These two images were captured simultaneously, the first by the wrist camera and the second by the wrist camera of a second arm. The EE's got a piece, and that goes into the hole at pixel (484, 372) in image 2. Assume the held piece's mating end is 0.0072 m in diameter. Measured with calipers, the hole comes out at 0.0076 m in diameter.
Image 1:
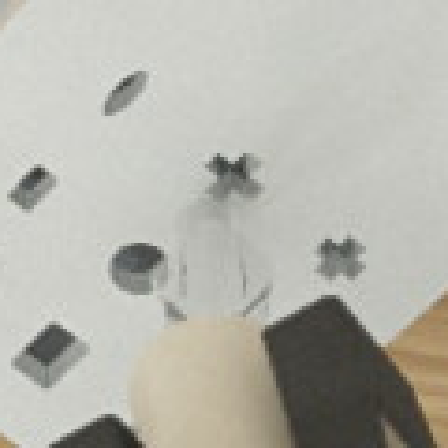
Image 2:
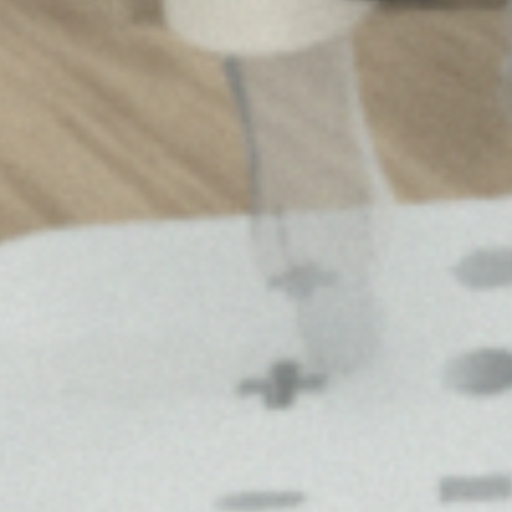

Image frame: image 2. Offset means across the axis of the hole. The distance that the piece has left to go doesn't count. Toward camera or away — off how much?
2 mm away from the camera.

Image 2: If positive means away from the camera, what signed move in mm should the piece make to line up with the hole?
-2 mm

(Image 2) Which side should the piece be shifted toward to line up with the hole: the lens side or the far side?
the lens side

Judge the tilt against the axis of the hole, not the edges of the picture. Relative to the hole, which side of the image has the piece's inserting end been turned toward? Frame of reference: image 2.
Right

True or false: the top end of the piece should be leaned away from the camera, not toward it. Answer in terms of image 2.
True

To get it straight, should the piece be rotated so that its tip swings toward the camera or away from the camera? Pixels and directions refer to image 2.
Toward the camera

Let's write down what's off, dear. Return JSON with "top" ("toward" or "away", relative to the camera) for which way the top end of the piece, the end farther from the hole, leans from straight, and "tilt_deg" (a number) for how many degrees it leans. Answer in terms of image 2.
{"top": "toward", "tilt_deg": 7}

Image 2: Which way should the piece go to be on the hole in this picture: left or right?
right

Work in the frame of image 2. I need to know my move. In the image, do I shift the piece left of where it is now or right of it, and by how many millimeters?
Right of it, 11 mm

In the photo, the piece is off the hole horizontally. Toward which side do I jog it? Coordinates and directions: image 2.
The right side
